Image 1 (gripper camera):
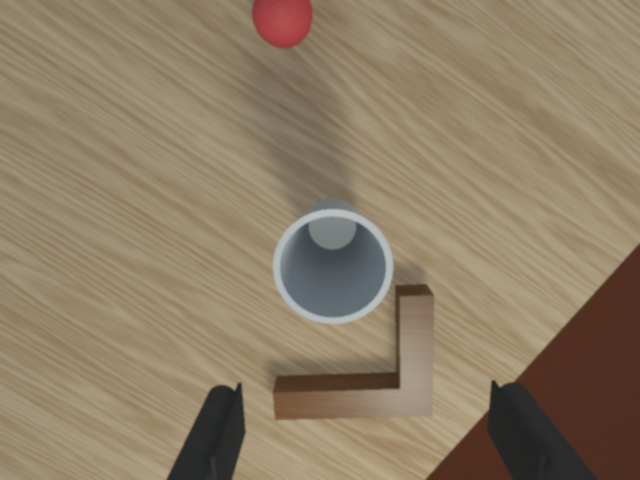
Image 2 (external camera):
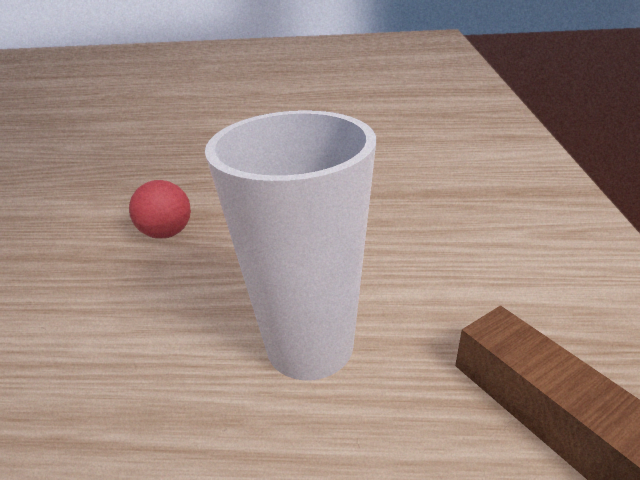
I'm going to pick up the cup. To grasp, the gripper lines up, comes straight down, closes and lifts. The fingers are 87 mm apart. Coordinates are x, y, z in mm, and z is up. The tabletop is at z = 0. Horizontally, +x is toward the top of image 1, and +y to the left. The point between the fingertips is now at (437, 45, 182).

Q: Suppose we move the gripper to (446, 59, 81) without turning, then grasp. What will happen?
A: It's held firmly, and lifts cleanly.
